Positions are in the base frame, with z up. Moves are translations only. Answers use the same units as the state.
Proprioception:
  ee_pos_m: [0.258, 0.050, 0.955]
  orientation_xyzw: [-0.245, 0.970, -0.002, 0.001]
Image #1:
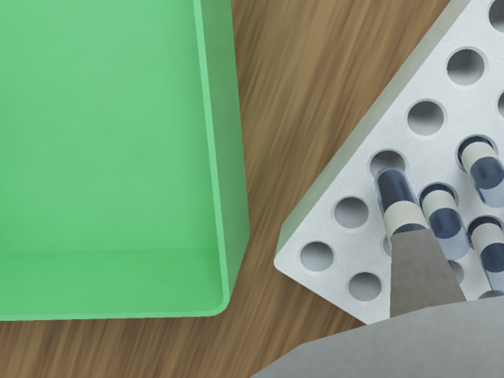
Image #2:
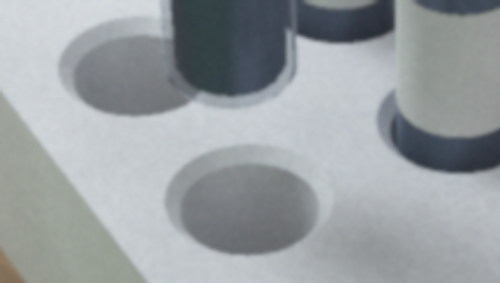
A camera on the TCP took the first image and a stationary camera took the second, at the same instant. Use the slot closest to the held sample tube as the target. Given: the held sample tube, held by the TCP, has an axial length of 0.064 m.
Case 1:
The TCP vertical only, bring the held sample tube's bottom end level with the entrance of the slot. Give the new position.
[0.258, 0.050, 0.939]
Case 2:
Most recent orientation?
[-0.245, 0.970, -0.002, 0.001]
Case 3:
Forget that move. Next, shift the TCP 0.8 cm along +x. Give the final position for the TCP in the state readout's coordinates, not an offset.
[0.266, 0.050, 0.955]
